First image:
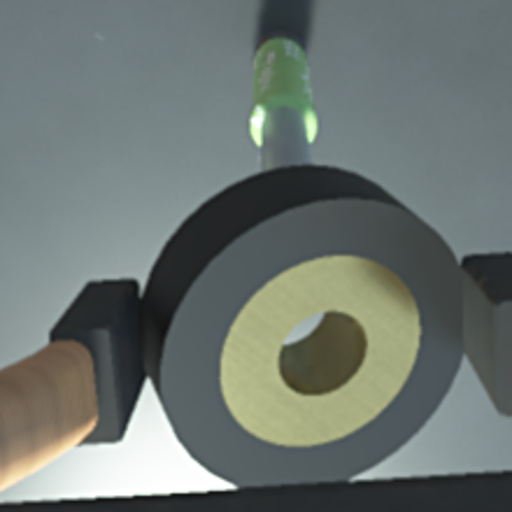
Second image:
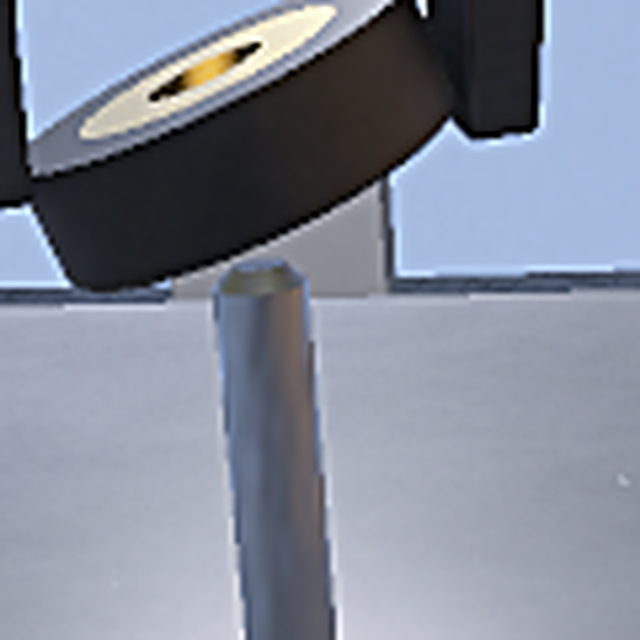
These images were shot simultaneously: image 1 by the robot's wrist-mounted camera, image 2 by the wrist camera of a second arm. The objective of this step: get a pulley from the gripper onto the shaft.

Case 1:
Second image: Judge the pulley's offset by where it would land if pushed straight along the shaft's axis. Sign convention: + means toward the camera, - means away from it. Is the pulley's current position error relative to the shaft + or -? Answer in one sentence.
The error is -.

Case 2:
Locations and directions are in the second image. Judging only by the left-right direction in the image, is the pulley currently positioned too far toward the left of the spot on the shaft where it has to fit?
No

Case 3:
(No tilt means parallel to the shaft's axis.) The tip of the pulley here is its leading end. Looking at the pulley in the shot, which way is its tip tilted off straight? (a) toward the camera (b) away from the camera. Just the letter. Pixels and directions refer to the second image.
b

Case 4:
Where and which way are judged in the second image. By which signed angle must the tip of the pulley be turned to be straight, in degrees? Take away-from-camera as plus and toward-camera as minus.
-3°

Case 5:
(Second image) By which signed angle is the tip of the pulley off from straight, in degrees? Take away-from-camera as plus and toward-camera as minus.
+3°

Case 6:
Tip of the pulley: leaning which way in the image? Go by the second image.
Right

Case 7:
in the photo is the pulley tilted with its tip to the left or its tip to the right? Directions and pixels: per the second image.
right
